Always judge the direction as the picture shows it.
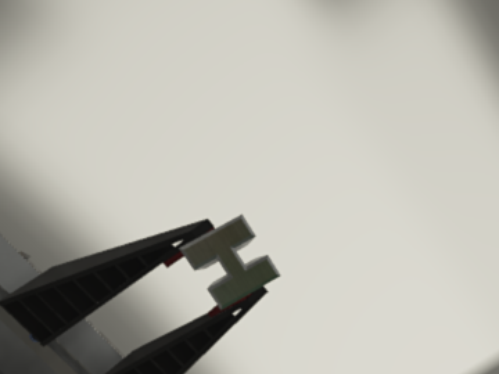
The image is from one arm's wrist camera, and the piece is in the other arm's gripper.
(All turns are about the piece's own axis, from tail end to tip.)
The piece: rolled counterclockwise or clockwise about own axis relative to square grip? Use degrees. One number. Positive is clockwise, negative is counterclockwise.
+7
